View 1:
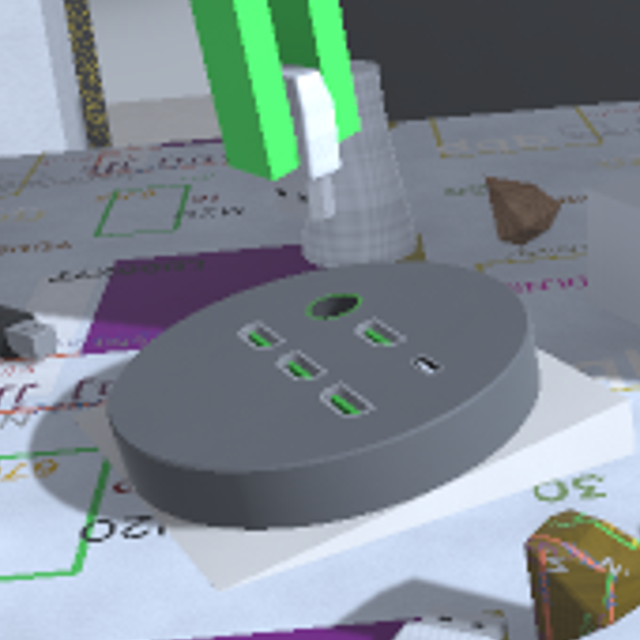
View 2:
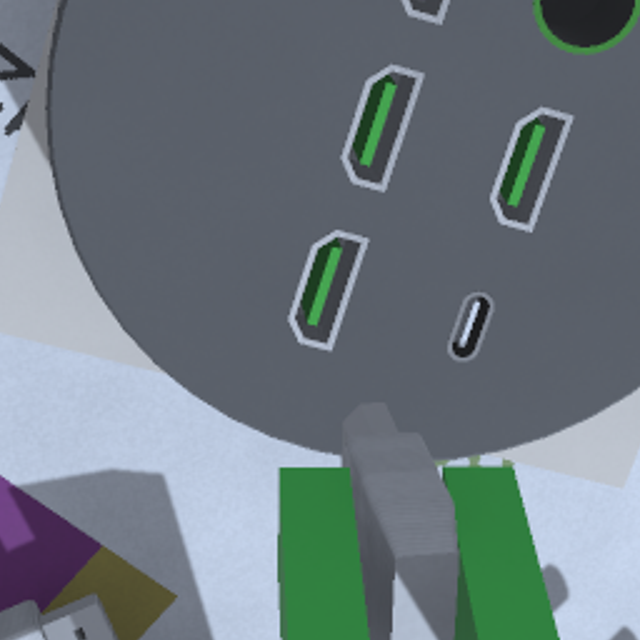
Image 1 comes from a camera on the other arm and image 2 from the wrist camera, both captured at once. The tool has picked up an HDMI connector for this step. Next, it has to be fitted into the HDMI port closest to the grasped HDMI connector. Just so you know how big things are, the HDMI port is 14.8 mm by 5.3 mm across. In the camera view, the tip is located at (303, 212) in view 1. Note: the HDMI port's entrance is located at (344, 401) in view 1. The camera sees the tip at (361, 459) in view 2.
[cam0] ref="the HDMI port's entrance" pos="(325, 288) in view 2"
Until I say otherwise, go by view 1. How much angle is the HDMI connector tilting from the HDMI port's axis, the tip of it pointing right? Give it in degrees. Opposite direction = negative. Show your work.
Tip at (303, 212)
20 mm back along its center line: (290, 112)
If it were straight, that would be at (279, 114)
The difference has a component of 11.2 px right
At about 5.3 px/mm, that's 11.2 / 5.3 = 2.1 mm
Its rear end leans asin(2.1 / 20) = 6° that way, so its tip points left
=> -6
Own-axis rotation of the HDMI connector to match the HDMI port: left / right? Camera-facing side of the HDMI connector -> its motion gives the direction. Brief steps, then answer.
Across its tip, its midline runs from (294, 216) to (311, 209)
Matched to the HDMI port, that would run from (292, 215) to (313, 209)
So it's rolled about 17° right
=> Left
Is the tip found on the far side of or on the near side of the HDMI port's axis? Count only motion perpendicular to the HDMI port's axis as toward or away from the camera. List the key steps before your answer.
View 1: tip at (303, 212), HDMI port at (344, 401)
View 2: tip at (361, 459), HDMI port at (325, 288)
Let g be the gap along the axis, d the offset away from view 1's camera, and s the offset to the right in view 1
s ≈ 1.0 mm
In view 1 it looks 37.7 mm out along the axis: 0.89 g + 0.46 d = 37.7
In view 2 it looks -2.0 mm across the axis (right is positive): 0.82 d + 0.57 s = -2.0
Solving: g = 44.0 mm, d = -3.1 mm
=> Near side
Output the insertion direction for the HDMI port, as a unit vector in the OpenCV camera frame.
[0.19, 0.85, 0.49]
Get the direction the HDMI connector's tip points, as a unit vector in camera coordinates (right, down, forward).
[0.09, 0.86, 0.50]
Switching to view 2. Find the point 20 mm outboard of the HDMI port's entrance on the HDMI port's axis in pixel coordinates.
(344, 346)
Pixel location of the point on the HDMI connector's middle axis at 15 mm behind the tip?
(392, 535)
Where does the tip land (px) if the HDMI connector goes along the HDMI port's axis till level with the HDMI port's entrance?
(316, 311)
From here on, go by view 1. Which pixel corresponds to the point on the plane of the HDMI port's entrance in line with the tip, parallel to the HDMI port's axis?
(350, 406)
